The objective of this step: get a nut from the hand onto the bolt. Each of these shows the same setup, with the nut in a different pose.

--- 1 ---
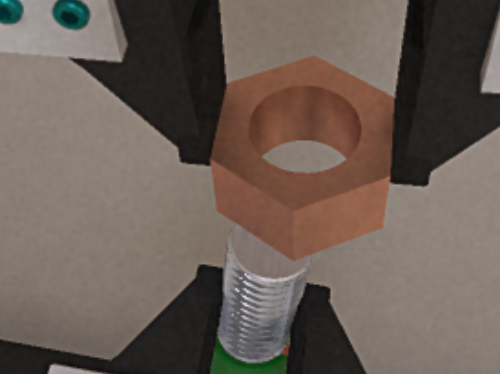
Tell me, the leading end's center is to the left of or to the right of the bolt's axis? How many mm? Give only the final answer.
Right, 2.9 mm

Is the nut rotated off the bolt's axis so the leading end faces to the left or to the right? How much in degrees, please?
Right, 7.6°
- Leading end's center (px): [303, 181]
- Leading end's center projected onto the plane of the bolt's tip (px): [288, 244]

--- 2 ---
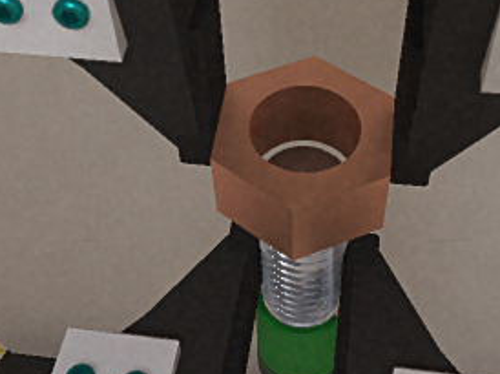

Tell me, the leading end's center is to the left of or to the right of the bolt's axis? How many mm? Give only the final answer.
0.0 mm

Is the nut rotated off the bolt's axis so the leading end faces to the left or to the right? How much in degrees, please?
0.0°
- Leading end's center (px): [303, 181]
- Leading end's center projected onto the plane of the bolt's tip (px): [303, 181]

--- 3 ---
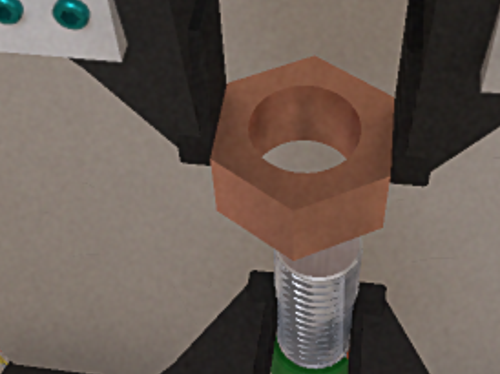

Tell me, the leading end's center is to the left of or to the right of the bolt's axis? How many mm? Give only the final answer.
Left, 2.6 mm

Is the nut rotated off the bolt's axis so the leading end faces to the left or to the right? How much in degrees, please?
Right, 0.1°
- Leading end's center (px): [303, 181]
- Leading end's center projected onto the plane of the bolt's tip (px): [302, 239]

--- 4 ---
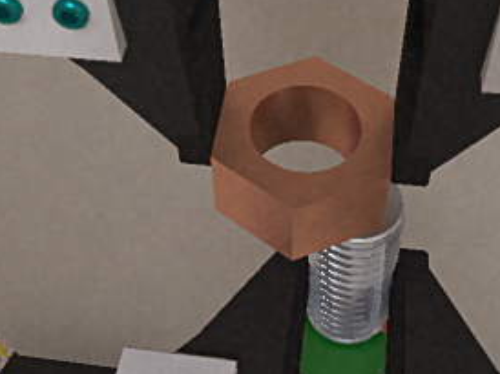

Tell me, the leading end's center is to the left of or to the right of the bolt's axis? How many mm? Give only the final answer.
Left, 8.8 mm

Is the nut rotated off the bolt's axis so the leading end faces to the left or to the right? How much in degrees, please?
Left, 1.1°
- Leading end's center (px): [302, 181]
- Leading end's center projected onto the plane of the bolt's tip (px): [302, 188]

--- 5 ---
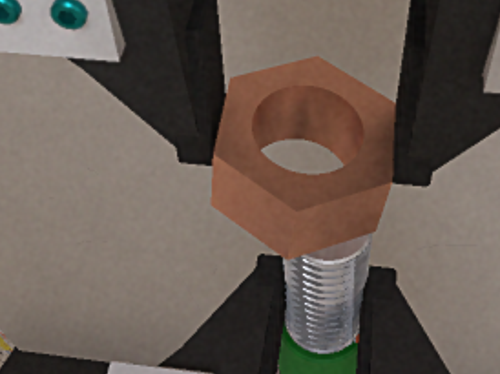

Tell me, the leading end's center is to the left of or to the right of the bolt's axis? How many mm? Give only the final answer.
Left, 5.1 mm

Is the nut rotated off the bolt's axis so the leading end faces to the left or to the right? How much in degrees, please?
Left, 5.9°
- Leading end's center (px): [298, 180]
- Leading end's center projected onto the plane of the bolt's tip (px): [297, 225]

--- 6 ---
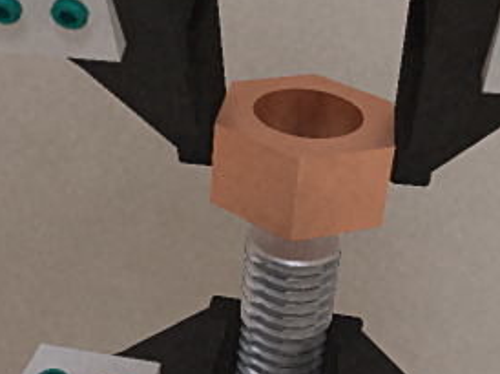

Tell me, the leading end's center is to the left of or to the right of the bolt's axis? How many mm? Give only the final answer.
Left, 0.2 mm

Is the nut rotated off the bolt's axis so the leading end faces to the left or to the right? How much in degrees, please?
Right, 0.2°
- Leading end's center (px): [298, 189]
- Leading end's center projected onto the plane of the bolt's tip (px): [293, 234]

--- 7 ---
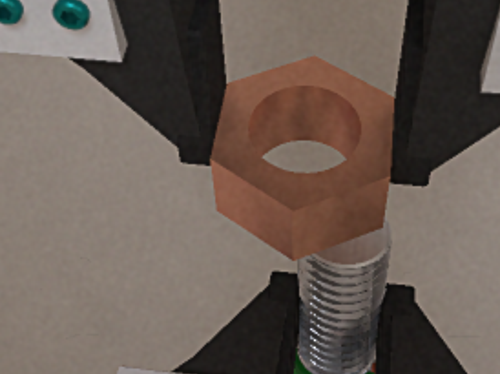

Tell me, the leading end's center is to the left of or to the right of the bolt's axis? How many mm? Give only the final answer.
Left, 7.2 mm

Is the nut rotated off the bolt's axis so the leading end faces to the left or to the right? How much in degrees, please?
Right, 0.1°
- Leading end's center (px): [303, 181]
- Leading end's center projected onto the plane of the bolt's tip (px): [302, 225]

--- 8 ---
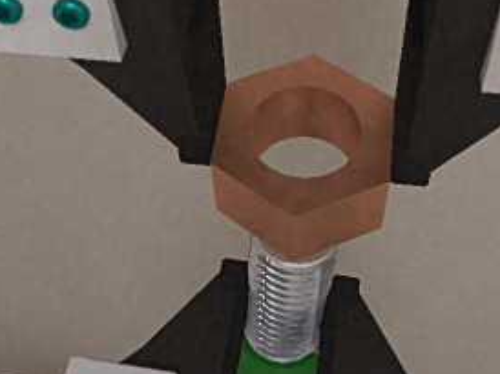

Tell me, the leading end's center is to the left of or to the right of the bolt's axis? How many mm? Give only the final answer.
Right, 0.1 mm

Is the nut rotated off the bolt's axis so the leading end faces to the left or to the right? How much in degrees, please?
Right, 3.5°
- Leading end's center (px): [303, 179]
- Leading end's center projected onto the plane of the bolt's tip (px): [296, 228]
